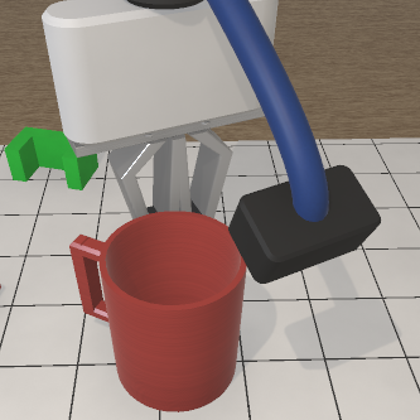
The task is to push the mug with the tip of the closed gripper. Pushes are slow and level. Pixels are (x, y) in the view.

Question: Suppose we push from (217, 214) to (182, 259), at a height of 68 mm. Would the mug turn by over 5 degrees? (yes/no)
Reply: no
